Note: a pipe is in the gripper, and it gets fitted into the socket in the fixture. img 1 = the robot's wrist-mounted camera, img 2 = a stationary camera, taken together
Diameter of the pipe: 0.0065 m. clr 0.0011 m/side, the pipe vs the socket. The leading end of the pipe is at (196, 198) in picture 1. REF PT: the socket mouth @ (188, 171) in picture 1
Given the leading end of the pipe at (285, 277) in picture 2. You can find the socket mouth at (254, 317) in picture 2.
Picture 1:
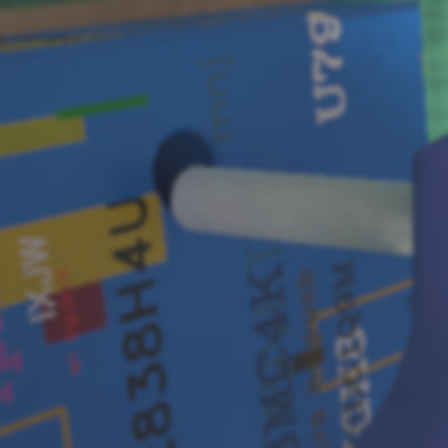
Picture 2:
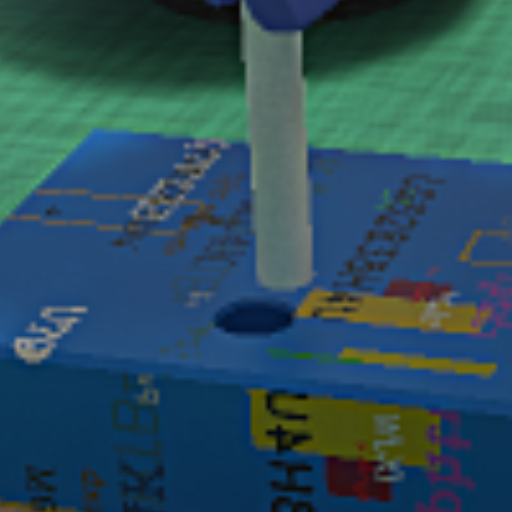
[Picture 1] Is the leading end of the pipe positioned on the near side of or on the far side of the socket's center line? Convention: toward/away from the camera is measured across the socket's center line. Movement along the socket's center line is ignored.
Near side
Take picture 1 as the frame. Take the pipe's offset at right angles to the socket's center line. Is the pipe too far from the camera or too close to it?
Too close to the camera, by 3 mm.
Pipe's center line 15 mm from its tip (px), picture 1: (305, 209)
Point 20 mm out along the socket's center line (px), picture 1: (331, 183)
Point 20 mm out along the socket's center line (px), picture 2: (245, 157)
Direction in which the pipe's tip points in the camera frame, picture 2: [0.07, 0.94, 0.34]
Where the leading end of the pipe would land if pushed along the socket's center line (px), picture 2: (287, 312)
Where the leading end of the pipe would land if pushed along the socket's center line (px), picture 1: (166, 195)
